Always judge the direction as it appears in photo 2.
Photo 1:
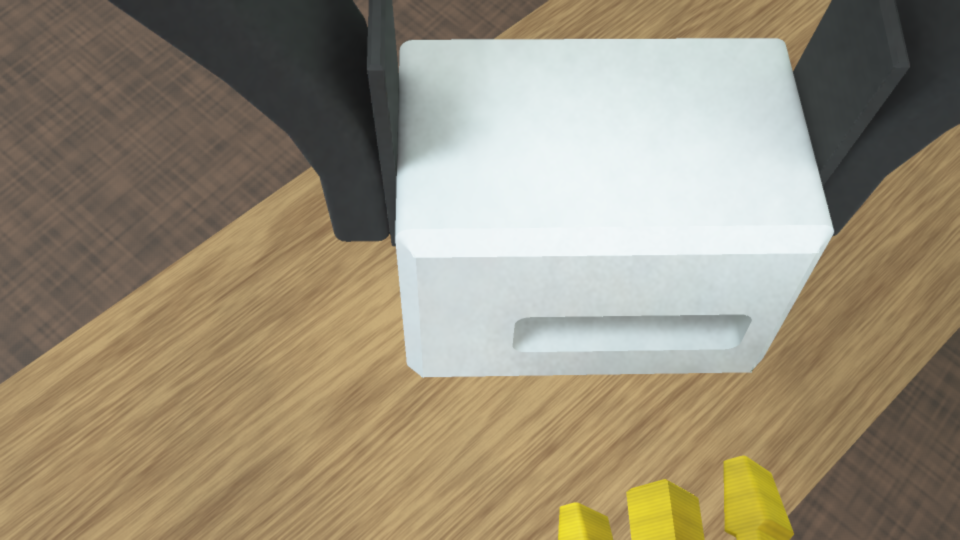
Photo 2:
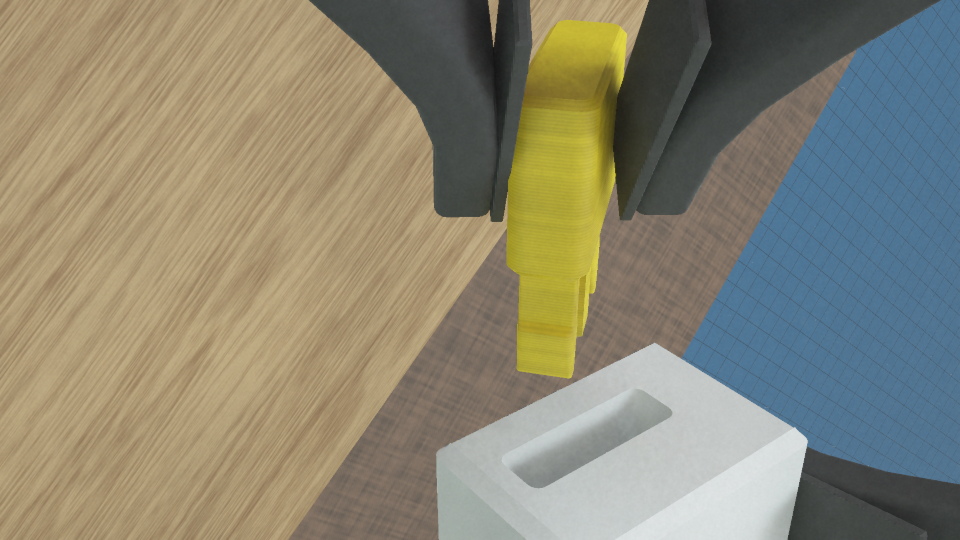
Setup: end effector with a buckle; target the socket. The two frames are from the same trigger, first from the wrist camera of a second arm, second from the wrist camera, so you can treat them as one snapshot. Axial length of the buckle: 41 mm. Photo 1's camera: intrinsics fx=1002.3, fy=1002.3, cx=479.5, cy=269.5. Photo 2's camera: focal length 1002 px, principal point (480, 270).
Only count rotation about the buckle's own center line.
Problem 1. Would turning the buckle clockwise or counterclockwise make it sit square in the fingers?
Counterclockwise
